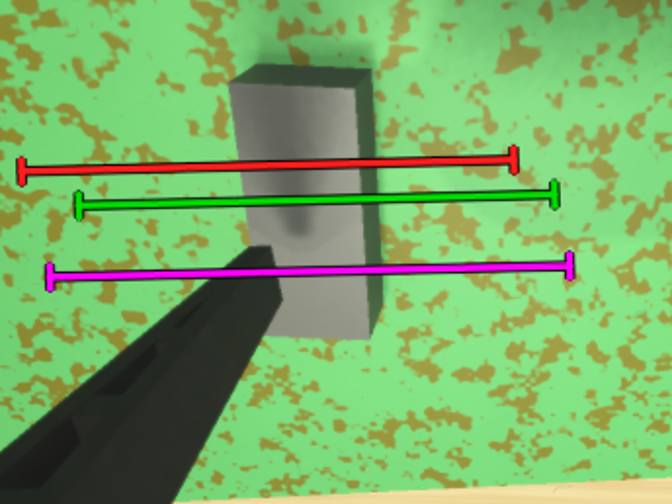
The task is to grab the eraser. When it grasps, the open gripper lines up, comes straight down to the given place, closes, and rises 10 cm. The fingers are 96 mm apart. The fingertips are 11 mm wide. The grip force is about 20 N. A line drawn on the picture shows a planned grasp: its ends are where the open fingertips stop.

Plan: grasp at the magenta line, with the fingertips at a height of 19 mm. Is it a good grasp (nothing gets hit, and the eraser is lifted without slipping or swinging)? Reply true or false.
false
